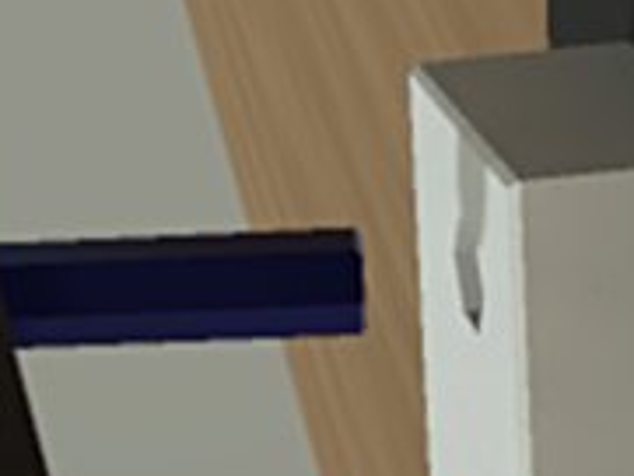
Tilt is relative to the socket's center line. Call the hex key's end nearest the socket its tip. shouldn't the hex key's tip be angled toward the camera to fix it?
no

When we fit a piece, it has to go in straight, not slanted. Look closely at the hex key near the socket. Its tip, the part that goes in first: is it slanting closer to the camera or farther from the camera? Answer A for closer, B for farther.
A

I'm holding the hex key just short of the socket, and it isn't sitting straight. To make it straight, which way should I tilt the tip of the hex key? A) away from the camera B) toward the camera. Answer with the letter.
A

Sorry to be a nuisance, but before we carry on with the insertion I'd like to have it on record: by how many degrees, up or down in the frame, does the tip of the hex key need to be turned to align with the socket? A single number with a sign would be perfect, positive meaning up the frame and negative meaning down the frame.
+4°
